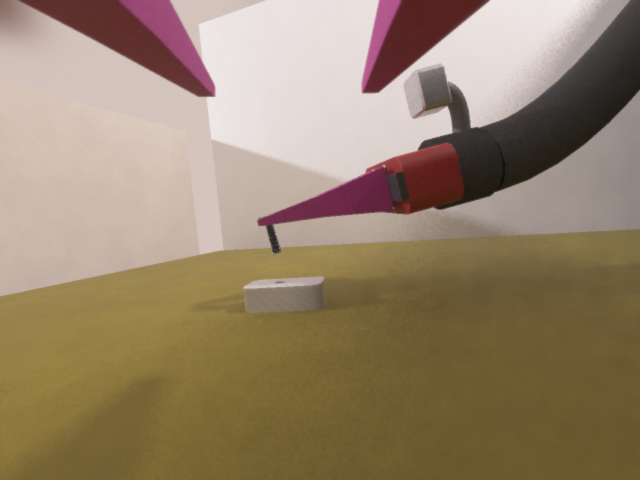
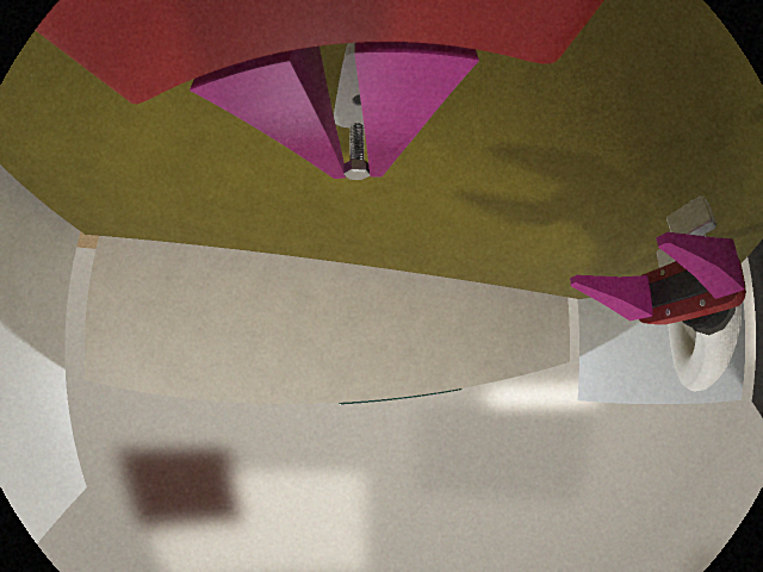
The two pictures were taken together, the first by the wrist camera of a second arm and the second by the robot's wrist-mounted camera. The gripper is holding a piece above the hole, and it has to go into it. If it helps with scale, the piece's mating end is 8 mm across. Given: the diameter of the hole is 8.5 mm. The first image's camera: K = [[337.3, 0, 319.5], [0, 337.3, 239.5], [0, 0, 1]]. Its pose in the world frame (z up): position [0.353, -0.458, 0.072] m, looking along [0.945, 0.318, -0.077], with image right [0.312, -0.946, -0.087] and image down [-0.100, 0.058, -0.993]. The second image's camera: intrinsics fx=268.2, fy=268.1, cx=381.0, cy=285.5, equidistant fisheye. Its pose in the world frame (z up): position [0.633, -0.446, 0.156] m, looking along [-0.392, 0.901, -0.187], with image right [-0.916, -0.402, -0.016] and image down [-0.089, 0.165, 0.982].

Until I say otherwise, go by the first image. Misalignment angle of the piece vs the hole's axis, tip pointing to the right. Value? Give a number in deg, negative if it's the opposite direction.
10
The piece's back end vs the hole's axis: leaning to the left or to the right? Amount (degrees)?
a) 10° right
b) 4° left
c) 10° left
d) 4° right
c
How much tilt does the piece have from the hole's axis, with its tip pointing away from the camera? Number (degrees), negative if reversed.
2
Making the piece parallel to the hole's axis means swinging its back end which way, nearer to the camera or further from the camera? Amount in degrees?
Further, 2°
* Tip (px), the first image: (277, 253)
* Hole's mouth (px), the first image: (280, 282)
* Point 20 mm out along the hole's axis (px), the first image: (277, 258)
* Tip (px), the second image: (357, 126)
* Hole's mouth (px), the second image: (359, 100)
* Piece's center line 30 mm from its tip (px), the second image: (356, 172)
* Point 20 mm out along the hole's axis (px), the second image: (357, 121)
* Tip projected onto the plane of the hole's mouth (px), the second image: (359, 100)
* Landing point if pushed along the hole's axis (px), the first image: (280, 282)
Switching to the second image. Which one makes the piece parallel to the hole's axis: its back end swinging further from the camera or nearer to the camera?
Nearer
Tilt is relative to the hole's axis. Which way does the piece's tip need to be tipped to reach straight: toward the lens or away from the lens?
Away from the lens, by 10°.
